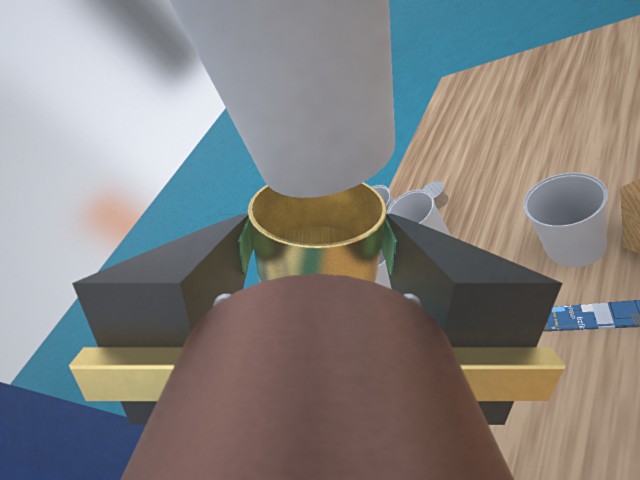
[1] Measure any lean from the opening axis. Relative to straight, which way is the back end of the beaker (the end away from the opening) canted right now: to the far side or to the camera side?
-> Camera side
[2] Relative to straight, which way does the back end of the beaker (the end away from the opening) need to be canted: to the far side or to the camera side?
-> Far side
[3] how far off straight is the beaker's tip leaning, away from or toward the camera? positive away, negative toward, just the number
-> +8.5°
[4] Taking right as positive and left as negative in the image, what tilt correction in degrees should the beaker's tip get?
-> -14.5°
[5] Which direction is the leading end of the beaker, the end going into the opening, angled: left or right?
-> right
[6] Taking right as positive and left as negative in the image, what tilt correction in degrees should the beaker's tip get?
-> -14.5°
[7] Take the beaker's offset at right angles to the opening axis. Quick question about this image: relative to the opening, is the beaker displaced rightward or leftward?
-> It's displaced rightward.
